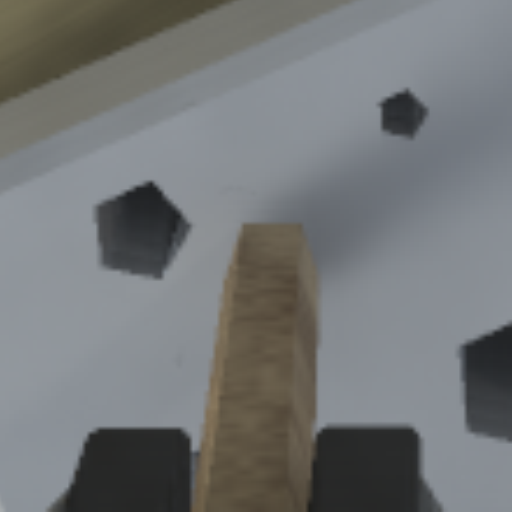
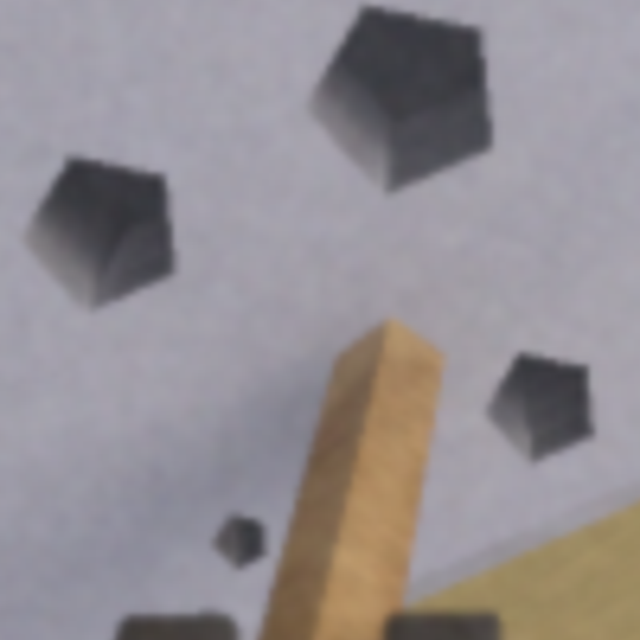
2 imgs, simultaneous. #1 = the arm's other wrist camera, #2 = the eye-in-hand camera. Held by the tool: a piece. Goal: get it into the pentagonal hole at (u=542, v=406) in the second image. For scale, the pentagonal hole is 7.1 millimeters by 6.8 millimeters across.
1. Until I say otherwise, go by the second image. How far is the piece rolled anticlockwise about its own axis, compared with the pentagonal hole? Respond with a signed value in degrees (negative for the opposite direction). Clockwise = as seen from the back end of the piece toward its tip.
-24
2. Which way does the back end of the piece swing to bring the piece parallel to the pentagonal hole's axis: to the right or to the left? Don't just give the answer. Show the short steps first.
Tip at (391, 372)
30 mm back along its center line: (351, 554)
If it were straight, that would be at (368, 544)
The difference has a component of 17.2 px to the left
At about 19.02 px/mm, that's 17.2 / 19.02 = 0.9 mm
Its back end leans asin(0.9 / 30) = 2° that way, so its tip points to the right
So: right
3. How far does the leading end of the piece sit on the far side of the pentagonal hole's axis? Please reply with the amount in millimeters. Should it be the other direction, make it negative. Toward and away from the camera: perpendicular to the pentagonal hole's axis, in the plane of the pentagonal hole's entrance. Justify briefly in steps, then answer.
The second image: tip at (391, 372), pentagonal hole at (542, 406)
The first image: tip at (272, 263), pentagonal hole at (140, 231)
Let g be the gap along the axis, d the offset away from the second image's camera, and s the offset to the right in the second image
s ≈ -9.5 mm
In the second image it looks -2.3 mm out along the axis: 0.3 g + 0.95 d + 0.07 s = -2.3
In the first image it looks -0.8 mm out along the axis: 0.31 g - 0.91 d + 0.27 s = -0.8
Solving: g = 0.3 mm, d = -1.8 mm
So: -1.8
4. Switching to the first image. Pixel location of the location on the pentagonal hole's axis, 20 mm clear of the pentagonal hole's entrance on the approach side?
(107, 327)
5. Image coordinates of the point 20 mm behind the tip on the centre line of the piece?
(263, 357)
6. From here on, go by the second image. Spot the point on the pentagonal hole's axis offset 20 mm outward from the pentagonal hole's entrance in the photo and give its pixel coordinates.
(545, 518)
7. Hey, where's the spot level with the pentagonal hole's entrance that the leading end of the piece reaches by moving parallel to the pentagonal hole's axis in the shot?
(391, 371)
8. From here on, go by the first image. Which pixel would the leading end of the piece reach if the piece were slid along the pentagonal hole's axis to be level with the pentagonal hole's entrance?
(272, 262)
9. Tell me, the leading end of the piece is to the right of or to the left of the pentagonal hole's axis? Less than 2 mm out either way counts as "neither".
right
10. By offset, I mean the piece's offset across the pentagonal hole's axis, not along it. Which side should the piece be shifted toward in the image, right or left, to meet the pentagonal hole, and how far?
Left, 9.7 mm
